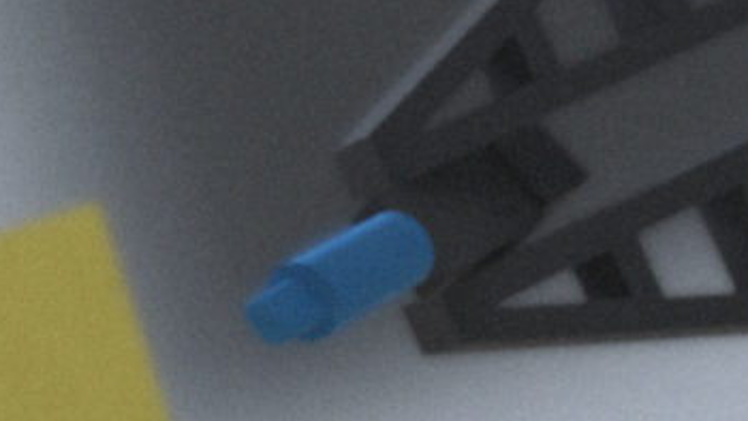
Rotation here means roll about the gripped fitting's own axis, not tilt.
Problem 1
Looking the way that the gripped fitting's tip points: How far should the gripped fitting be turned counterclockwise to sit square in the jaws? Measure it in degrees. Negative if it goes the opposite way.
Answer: +21

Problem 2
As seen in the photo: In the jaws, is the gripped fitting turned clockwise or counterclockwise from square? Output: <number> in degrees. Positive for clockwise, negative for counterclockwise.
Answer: -21

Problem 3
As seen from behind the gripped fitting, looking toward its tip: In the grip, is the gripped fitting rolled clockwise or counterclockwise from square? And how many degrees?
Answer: clockwise, 21°
